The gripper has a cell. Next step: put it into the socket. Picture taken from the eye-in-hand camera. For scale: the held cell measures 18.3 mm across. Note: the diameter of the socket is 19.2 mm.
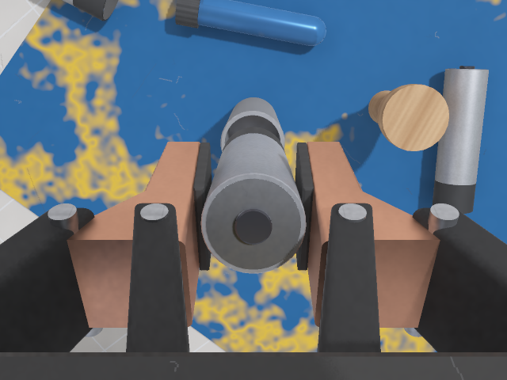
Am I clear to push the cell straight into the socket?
Yes. It's lined up and straight, so push it straight in.
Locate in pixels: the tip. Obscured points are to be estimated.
[253, 158]
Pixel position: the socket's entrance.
[252, 143]
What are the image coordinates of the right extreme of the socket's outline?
[280, 143]
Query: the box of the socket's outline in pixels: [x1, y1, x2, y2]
[224, 115, 280, 170]
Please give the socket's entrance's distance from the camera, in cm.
18.8 cm
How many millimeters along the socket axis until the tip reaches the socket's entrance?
Can't tell exactly when looking along the axis: roughly 17 to 37 mm. A side view would help.
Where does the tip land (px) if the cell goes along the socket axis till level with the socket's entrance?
[253, 143]
